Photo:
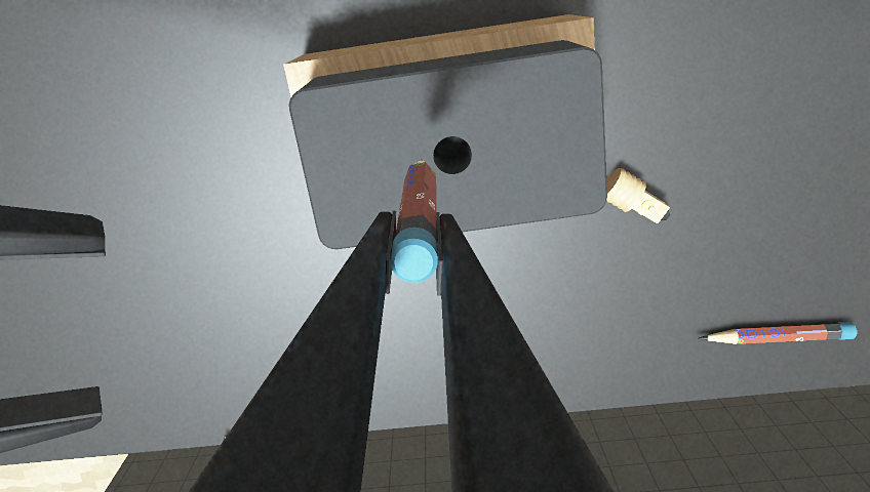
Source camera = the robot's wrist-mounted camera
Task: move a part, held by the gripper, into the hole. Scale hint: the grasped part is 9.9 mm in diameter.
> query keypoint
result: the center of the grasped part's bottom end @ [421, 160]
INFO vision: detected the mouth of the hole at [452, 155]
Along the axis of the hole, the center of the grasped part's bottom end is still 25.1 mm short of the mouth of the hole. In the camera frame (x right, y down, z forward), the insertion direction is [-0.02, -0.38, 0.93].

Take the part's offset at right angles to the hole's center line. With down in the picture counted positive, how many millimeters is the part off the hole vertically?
-4.3 mm
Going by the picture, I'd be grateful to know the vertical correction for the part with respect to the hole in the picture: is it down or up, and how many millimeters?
Down, 4.3 mm
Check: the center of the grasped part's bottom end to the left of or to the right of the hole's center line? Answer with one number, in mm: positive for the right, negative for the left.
-11.6
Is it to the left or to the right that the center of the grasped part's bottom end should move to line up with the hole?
Right
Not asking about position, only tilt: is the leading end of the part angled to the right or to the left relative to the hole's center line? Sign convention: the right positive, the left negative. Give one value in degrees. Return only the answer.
1
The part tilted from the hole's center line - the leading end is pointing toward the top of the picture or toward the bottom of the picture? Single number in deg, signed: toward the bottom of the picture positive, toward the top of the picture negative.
1
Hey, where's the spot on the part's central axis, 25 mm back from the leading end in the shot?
[420, 180]
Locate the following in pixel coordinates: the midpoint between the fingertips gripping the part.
[415, 226]
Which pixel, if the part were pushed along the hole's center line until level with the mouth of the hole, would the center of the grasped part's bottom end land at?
[421, 144]
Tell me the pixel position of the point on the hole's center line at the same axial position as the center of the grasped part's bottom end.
[455, 173]
